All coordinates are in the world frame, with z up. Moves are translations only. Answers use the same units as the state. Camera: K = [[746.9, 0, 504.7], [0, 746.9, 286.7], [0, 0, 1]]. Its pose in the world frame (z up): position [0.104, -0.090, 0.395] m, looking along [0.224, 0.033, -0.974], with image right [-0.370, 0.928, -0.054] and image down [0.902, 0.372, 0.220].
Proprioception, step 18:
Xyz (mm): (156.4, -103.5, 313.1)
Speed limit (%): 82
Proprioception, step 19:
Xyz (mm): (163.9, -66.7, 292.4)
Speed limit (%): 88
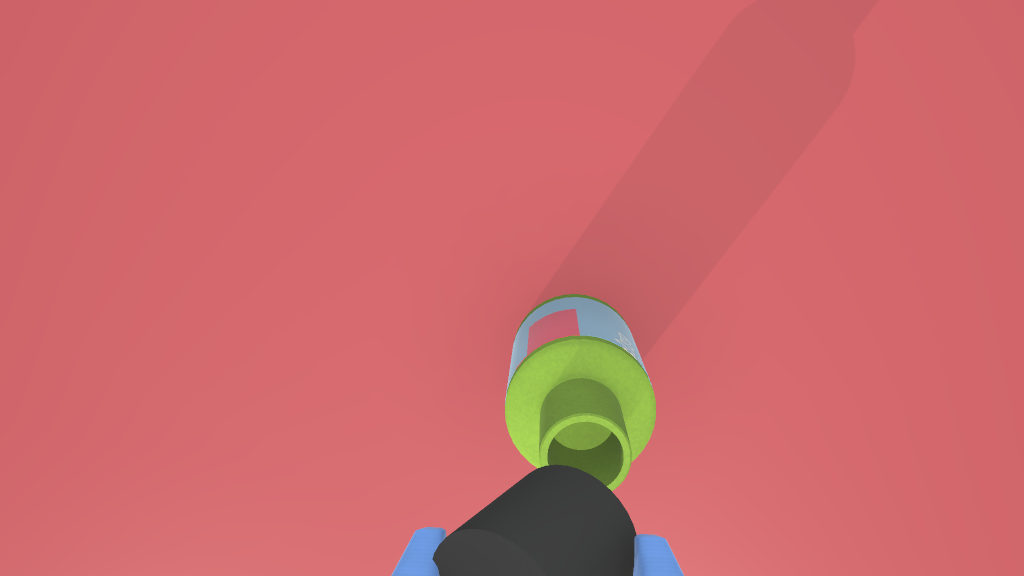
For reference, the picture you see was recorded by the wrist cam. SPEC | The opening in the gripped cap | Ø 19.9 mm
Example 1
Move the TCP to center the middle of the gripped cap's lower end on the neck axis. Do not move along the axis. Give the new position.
(162.3, -63.8, 292.4)
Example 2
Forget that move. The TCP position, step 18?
(156.4, -103.5, 313.1)
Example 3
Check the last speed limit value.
88%
